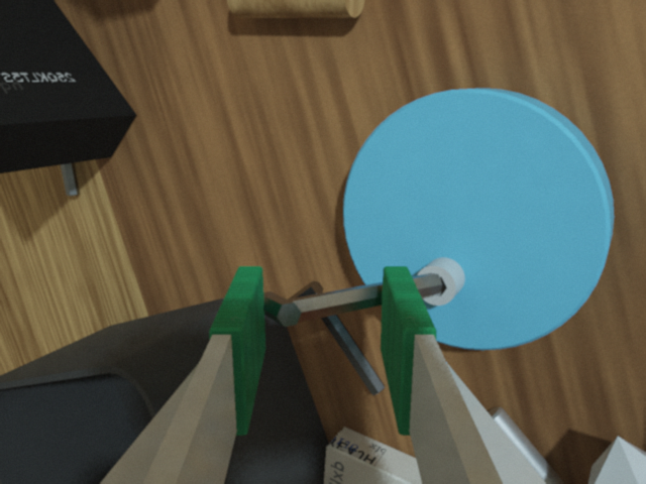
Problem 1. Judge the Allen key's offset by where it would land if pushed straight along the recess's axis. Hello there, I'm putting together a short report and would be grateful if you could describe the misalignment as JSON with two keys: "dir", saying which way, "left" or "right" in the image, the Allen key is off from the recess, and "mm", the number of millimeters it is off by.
{"dir": "right", "mm": 0.9}
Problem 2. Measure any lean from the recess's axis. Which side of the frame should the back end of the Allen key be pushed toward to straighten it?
Right
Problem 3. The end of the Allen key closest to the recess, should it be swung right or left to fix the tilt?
It should be swung left.
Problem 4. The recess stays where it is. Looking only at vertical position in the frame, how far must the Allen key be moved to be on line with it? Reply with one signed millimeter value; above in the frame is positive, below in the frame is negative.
-1.7 mm
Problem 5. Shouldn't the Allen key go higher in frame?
No
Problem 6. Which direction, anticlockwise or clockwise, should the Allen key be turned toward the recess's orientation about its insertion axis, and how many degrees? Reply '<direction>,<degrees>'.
clockwise,13
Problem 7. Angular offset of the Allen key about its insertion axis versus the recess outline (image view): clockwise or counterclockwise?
counterclockwise
